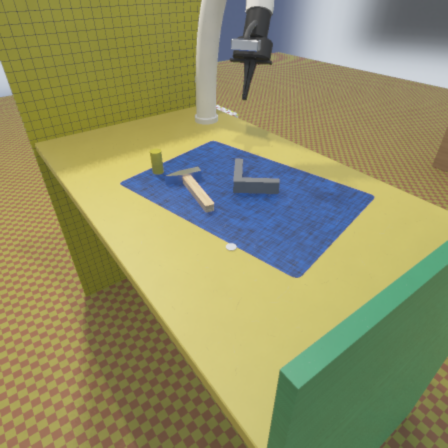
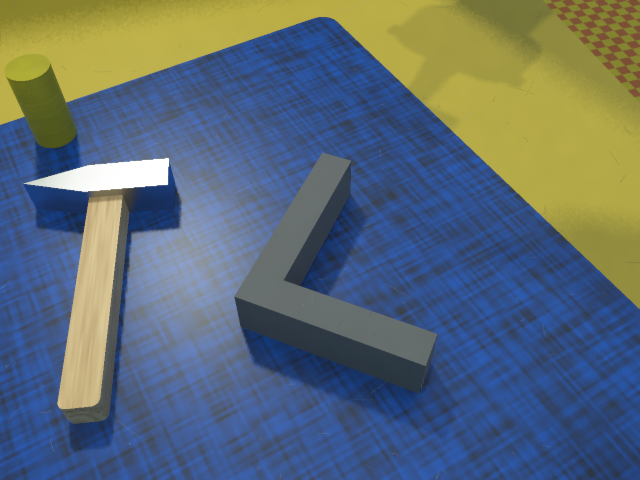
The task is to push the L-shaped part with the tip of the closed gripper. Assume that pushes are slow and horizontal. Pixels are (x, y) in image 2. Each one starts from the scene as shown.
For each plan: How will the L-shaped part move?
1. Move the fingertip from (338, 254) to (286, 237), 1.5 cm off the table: It slides, and turns counterclockwise by about 15° (seen from above).
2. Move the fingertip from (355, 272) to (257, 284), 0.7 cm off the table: It slides, and turns counterclockwise by about 10° (seen from above).
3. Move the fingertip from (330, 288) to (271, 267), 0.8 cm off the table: It slides along with almost no turn.
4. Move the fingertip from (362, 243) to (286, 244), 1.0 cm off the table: It slides, and turns counterclockwise by about 20° (seen from above).
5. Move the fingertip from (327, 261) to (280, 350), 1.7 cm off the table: It slides along with almost no turn.
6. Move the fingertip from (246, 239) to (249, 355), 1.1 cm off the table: It slides, and turns counterclockwise by about 15° (seen from above).
